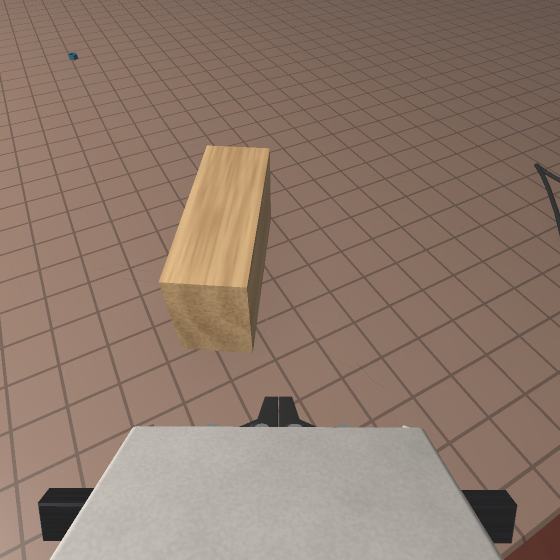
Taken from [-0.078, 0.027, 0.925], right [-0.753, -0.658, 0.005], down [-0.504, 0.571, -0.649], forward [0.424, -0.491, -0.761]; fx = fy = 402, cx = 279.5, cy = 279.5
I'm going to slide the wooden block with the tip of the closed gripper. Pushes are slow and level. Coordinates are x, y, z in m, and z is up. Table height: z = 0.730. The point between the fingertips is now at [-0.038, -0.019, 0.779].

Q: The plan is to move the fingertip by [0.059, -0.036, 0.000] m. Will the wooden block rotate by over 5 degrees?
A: No

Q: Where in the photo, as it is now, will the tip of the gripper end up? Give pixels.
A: [234, 275]

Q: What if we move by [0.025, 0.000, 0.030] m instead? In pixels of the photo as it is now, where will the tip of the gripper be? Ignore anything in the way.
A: [224, 327]

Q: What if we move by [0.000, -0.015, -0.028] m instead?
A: [300, 409]
